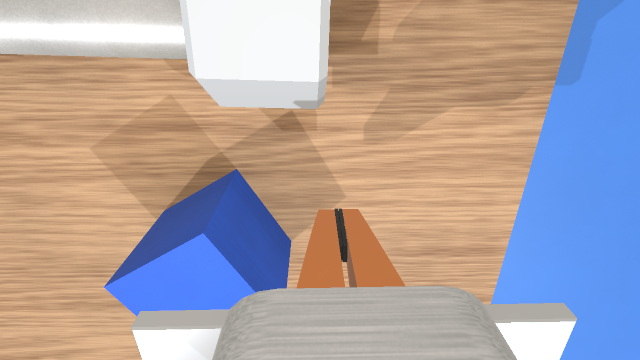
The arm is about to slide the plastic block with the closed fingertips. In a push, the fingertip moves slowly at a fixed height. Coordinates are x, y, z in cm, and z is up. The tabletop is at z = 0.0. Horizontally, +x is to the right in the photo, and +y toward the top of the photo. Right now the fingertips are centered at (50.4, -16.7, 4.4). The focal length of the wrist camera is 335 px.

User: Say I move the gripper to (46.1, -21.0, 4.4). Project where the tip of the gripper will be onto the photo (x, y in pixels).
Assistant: (246, 294)

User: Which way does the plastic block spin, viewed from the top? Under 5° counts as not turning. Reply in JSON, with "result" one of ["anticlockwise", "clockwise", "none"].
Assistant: {"result": "clockwise"}

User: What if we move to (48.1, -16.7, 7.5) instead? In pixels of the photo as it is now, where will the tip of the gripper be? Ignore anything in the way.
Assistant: (275, 264)

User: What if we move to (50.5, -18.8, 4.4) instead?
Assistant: (339, 255)
